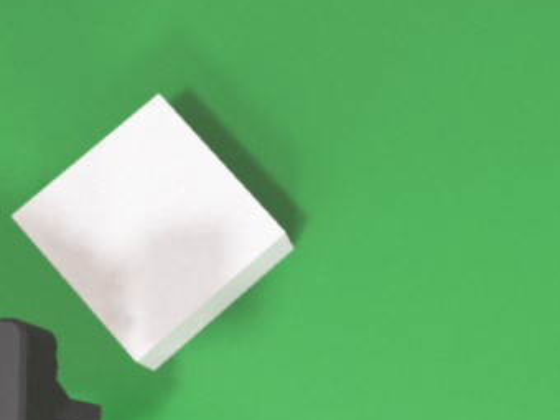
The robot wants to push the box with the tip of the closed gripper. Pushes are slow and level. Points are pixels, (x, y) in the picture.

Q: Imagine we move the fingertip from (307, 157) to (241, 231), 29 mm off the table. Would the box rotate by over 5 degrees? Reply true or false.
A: true
